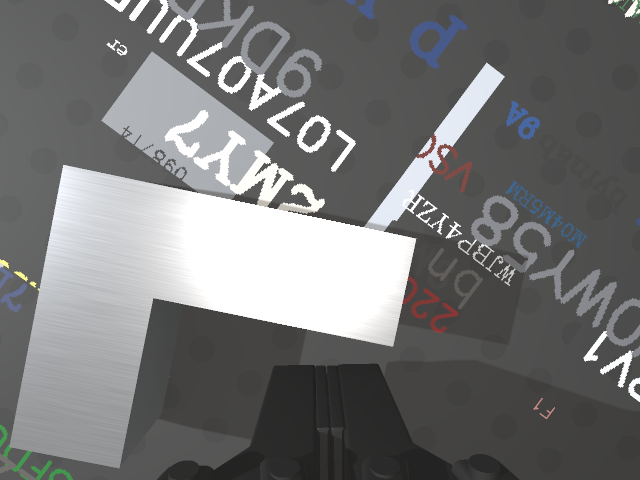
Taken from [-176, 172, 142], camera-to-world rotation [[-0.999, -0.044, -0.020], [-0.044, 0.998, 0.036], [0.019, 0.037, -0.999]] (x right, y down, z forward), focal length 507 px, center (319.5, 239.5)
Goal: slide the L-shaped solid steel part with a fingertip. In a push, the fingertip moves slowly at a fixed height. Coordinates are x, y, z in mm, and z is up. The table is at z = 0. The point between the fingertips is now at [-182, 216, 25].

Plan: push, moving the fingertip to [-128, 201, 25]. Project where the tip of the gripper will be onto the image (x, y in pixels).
[100, 336]

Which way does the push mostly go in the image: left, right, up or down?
left

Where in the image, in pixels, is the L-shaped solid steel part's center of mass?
[197, 286]

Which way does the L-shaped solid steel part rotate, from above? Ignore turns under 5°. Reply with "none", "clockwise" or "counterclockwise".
clockwise
